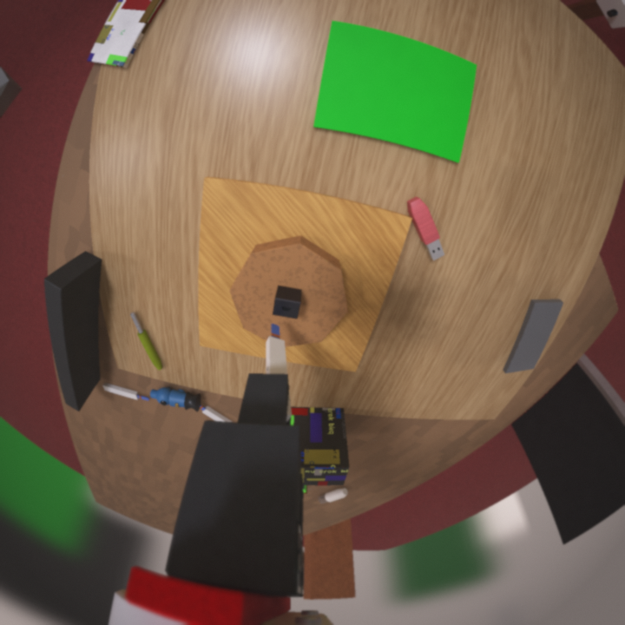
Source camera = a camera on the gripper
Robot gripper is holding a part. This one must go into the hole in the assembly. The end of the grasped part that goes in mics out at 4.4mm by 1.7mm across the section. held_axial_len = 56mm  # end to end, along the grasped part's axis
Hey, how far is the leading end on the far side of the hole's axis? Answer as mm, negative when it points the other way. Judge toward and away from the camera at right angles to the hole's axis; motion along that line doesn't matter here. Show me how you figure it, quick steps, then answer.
Leading end at (274, 324), hole at (286, 309)
Gap along the axis ≈ 4.8 mm
Pushed straight in, it lands at (275, 319)
Its miss has a component of 12.2 px farther from the camera
Scale that way ≈ 1.64 px/mm
Offset = 12.2 / 1.64 = 7.4 mm
So: 7.4
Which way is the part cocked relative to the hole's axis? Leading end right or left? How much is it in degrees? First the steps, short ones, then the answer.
Leading end at (274, 324)
30 mm back along its center line: (276, 366)
If it were straight, that would be at (266, 365)
The difference has a component of 9.7 px right
At about 2.38 px/mm, that's 9.7 / 2.38 = 4.1 mm
Its back end leans asin(4.1 / 30) = 8° that way, so its leading end points left
So: 8° left
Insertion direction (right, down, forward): [0.00, -0.53, 0.85]
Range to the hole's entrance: 14.2 cm
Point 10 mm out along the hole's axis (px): (284, 320)
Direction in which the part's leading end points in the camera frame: [-0.13, -0.54, 0.83]
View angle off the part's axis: 35°
